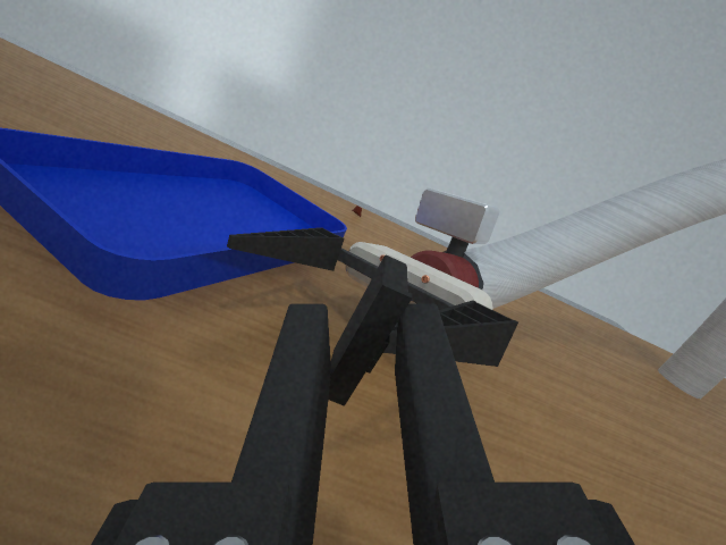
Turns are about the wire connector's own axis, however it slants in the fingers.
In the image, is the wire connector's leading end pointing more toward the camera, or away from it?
away
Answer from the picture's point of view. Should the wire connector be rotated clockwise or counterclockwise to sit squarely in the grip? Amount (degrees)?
24° counterclockwise
